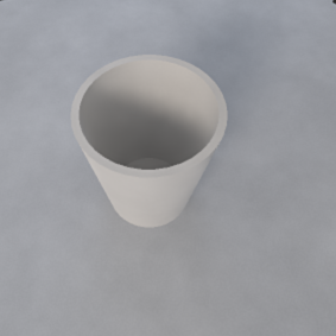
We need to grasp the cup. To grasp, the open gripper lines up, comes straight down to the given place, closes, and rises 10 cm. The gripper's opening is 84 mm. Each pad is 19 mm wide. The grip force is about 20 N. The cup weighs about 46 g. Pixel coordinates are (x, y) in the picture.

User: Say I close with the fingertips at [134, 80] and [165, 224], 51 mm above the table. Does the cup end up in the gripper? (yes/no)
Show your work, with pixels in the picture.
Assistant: Way in: clear.
The fingers overlap it by 25 mm from their tips.
Width at the pads: 66 mm
Once gripped, the pads press on it head-on.
Weight: about 46 g
Center of mass: [148, 158], 1 mm horizontally from the middle of where it's gripped
The pads can hold that.
Answer: yes
